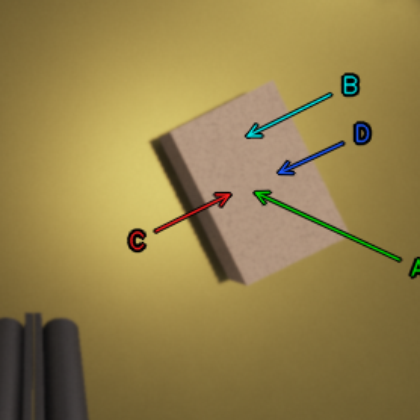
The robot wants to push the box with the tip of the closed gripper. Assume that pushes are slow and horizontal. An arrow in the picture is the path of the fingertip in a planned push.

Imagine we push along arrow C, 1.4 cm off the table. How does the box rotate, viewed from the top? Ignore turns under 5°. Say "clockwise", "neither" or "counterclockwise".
neither
